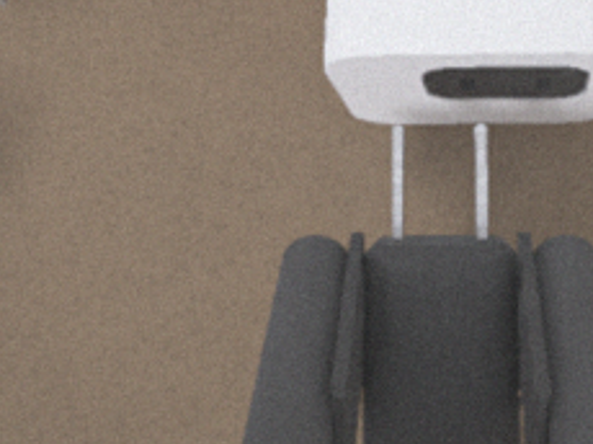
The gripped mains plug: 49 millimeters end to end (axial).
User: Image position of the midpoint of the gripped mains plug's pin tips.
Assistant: (439, 125)

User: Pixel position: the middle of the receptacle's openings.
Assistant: (505, 84)

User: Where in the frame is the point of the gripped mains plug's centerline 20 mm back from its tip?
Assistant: (440, 259)

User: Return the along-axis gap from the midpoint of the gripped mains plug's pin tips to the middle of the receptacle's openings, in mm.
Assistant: 9.7 mm

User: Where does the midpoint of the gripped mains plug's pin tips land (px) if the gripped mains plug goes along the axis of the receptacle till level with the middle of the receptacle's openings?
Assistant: (439, 64)

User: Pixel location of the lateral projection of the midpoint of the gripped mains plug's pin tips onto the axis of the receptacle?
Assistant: (506, 141)

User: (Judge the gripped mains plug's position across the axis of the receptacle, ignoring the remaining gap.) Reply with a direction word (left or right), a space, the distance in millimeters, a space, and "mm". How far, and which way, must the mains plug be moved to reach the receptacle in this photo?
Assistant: right 10.8 mm

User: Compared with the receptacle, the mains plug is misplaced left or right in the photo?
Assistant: Left

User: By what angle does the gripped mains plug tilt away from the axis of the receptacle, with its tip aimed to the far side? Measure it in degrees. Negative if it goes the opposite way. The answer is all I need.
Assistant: -11

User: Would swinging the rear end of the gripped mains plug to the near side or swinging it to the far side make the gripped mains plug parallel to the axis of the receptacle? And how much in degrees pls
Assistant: Near side, 11 degrees

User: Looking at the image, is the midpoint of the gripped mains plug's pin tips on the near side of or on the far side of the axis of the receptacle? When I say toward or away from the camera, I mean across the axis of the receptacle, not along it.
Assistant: Near side

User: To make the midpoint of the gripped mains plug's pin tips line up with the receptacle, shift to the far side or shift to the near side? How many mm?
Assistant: Far side, 12.1 mm
